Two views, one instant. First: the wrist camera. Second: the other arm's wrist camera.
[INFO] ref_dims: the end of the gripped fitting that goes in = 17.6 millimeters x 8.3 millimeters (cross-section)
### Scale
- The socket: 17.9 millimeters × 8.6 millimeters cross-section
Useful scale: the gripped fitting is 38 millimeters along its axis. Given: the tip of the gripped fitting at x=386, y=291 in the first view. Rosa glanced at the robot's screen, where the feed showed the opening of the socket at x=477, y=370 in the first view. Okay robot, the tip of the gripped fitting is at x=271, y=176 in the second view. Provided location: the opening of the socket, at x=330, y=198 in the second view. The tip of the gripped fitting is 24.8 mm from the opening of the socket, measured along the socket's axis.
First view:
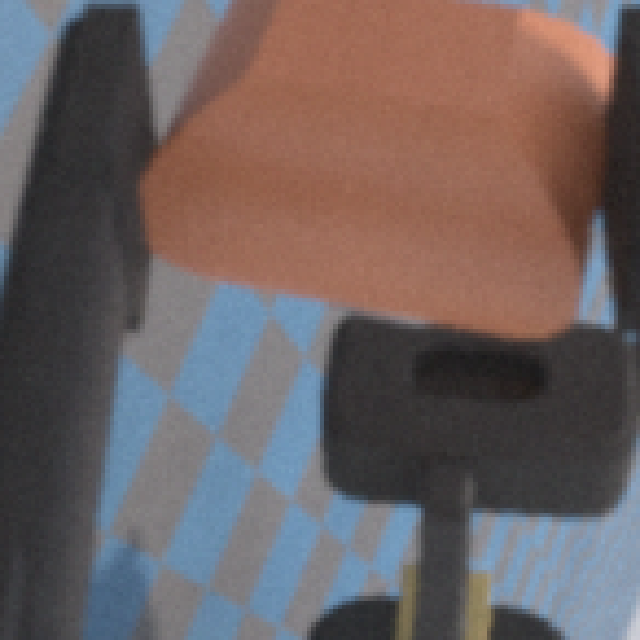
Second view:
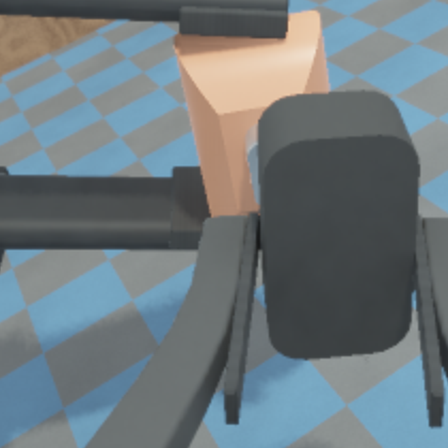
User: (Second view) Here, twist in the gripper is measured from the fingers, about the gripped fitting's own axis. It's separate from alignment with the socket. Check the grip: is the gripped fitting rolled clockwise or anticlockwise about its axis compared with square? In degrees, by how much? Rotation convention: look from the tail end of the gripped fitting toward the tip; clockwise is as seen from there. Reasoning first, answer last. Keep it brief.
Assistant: Across its tip, its midline runs from x=251, y=180 to x=290, y=173
Square in the fingers, that would run from x=251, y=176 to x=290, y=177
So it's rolled about 13° clockwise
Answer: Clockwise, 13 degrees

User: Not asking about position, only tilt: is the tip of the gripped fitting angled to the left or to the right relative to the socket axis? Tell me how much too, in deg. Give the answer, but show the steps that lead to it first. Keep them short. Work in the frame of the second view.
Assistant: Tip at x=271, y=176
30 mm back along its center line: x=260, y=103
If it were straight, that would be at x=260, y=103
The difference has a component of 0.3 px to the right
At about 4.4 px/mm, that's 0.3 / 4.4 = 0.1 mm
Its tail end leans asin(0.1 / 30) = 0° that way
Answer: 0 degrees

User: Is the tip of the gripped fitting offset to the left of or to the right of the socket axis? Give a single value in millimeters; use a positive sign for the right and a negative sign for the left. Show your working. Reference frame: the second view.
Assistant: Tip at x=271, y=176, socket at x=330, y=198
Gap along the axis ≈ 24.8 mm
Pushed straight in, it lands at x=282, y=255
Its miss has a component of 57.7 px to the left
Scale that way ≈ 5.8 px/mm
Offset = 57.7 / 5.8 = 9.9 mm
Answer: -9.9

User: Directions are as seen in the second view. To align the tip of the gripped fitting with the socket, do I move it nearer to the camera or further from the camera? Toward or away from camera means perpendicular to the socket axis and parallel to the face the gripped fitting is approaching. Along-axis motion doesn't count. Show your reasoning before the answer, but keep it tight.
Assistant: The second view: tip at x=271, y=176, socket at x=330, y=198
The first view: tip at x=386, y=291, socket at x=477, y=370
Let g be the gap along the axis, d the offset away from the second view's camera, and s the offset to the right in the second view
s ≈ -10.0 mm
In the second view it looks 7.0 mm out along the axis: 0.59 g - 0.81 d - 0.04 s = 7.0
In the first view it looks -11.3 mm across the axis (right is positive): -0.99 d + 0.14 s = -11.3
Solving: g = 24.9 mm, d = 10.0 mm
Answer: Nearer

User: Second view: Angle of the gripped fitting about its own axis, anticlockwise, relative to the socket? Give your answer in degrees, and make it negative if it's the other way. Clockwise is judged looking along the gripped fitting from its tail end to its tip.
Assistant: -7

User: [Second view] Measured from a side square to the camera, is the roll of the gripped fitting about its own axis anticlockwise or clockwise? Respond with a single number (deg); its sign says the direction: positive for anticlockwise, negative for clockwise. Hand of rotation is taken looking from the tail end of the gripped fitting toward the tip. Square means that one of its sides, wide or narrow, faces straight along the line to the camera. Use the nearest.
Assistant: -2
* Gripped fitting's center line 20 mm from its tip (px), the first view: x=387, y=171
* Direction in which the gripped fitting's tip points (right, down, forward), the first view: [0.00, 0.76, 0.65]
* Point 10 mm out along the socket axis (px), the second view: x=322, y=166
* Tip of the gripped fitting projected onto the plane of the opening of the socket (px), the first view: x=385, y=414
